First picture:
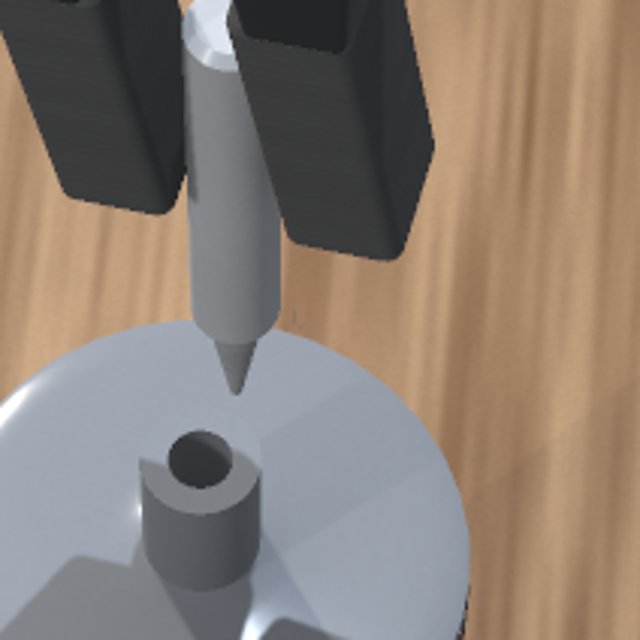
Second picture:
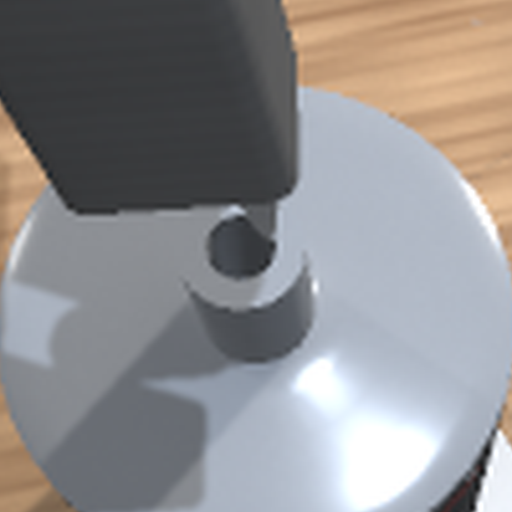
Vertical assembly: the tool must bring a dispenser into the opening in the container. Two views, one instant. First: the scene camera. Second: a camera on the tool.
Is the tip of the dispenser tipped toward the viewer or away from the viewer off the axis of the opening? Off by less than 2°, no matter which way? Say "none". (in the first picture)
none
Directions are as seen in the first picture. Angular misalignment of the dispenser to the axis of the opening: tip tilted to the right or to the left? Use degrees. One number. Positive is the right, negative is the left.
0
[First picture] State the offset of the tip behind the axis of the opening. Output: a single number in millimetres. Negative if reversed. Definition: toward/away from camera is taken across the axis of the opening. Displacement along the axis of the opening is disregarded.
2.3
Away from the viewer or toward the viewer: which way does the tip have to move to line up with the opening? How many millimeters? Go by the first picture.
Toward, 2.3 mm
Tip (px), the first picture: (236,389)
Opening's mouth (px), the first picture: (200,459)
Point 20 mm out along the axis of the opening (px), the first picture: (198,360)
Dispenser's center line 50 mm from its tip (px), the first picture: (233,121)
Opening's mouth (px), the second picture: (240,247)
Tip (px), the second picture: (268,233)
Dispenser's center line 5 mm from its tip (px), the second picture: (261,211)
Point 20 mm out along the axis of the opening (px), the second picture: (216,155)
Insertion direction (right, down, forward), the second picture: [-0.08, 0.24, 0.97]
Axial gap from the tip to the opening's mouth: 9.9 mm
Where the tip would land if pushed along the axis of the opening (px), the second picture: (277,273)
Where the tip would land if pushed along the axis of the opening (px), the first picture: (236,438)
